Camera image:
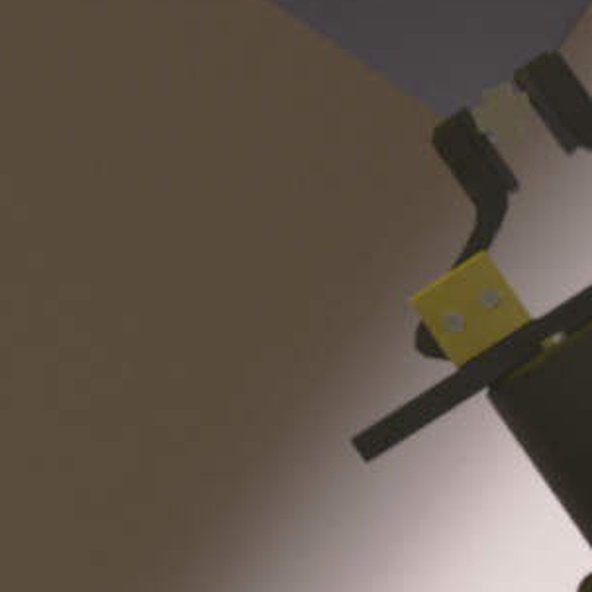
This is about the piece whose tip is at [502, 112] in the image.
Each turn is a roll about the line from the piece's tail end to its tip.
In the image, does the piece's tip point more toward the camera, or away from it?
toward
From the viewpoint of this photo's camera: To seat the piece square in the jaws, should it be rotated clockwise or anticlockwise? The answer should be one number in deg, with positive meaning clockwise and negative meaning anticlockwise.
-17
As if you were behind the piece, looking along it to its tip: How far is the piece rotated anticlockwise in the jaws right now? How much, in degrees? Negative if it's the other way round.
17
